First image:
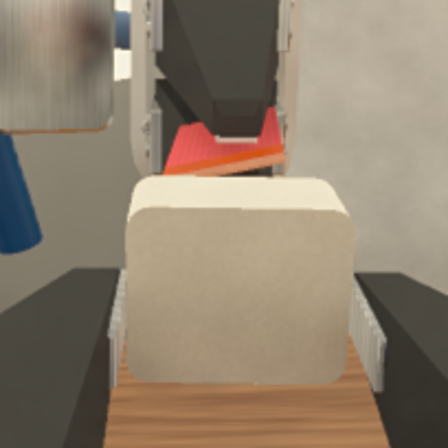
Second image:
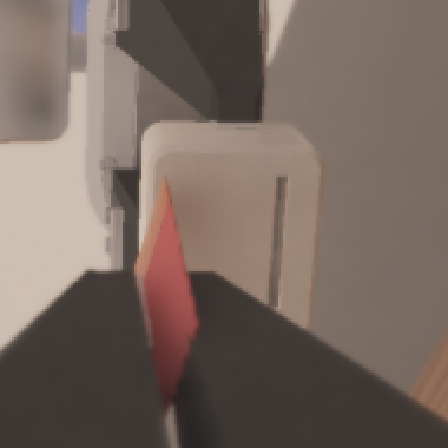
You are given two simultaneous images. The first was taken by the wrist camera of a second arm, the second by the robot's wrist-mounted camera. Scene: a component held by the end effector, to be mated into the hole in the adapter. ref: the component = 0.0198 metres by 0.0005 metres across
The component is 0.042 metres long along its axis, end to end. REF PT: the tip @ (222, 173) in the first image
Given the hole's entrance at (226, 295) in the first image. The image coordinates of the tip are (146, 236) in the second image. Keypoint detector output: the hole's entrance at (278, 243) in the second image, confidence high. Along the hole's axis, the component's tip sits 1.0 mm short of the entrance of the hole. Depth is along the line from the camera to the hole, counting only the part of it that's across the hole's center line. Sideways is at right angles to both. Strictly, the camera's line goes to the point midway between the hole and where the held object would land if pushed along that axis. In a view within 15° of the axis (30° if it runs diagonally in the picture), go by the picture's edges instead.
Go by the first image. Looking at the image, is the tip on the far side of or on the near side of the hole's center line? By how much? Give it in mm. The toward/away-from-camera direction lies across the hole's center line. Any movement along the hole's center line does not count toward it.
20 mm to the near side
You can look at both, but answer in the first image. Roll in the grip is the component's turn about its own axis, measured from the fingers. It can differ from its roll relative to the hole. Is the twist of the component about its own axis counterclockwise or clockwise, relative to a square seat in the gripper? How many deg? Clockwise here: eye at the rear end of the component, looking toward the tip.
14° clockwise
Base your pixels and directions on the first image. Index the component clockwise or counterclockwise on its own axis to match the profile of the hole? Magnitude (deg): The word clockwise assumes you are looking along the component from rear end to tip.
14° counterclockwise
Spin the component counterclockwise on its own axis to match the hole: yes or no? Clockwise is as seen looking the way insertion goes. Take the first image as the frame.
Yes
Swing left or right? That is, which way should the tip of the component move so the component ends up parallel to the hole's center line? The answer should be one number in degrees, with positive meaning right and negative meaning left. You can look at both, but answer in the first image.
4
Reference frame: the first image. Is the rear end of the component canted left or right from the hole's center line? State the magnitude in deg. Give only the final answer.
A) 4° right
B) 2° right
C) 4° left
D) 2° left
A
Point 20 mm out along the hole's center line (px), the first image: (221, 249)
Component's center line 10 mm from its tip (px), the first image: (223, 157)
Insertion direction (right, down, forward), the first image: [0.00, 0.25, -0.97]
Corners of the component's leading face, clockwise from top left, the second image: (162, 177), (166, 178), (130, 292), (127, 291)
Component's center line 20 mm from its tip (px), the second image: (154, 302)
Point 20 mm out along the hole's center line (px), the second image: (310, 300)
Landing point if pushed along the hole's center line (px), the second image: (145, 233)
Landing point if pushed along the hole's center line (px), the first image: (222, 175)
